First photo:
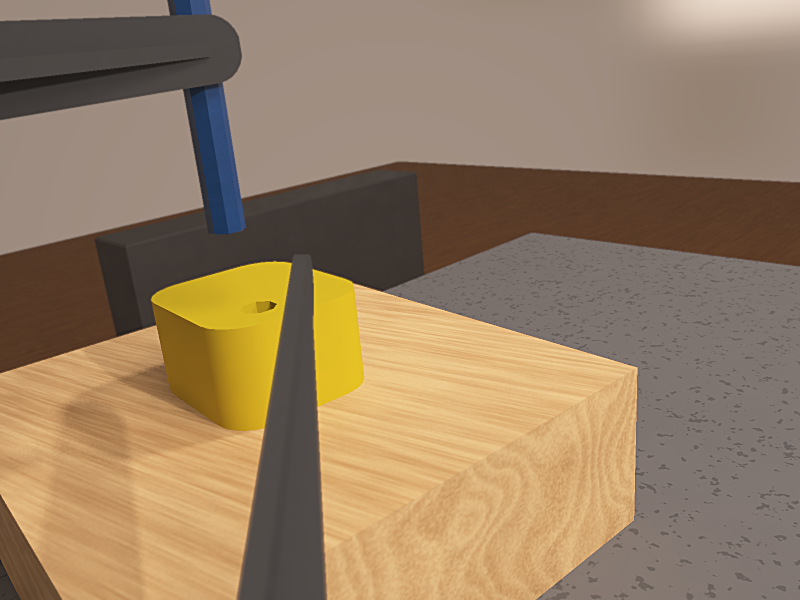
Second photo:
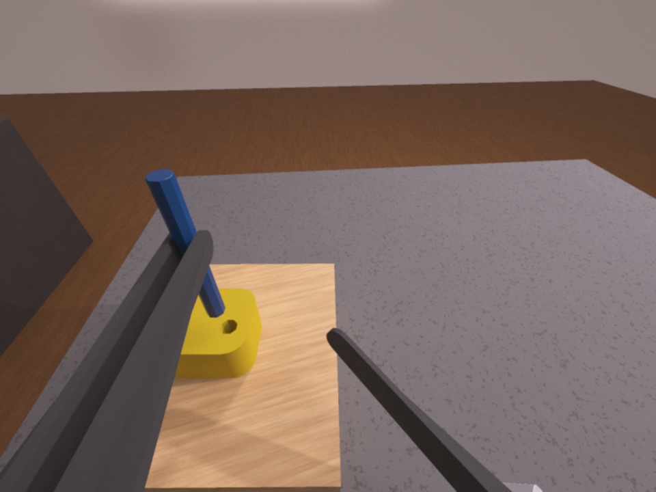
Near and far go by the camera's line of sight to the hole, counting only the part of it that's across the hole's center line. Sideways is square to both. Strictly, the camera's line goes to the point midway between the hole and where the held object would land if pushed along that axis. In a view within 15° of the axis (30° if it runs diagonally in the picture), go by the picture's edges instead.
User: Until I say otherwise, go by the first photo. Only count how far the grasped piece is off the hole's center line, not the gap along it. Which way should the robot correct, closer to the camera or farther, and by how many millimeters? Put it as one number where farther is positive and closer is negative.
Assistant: +2.1 mm
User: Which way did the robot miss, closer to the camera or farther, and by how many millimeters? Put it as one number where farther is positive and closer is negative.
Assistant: -2.1 mm
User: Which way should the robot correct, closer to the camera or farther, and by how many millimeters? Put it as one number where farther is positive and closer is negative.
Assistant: +2.1 mm
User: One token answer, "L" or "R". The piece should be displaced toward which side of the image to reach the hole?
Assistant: R
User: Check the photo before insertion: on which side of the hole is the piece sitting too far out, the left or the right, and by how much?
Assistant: The left, 4.5 mm
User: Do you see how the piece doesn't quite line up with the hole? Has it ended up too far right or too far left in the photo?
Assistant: It's ended up too far left.
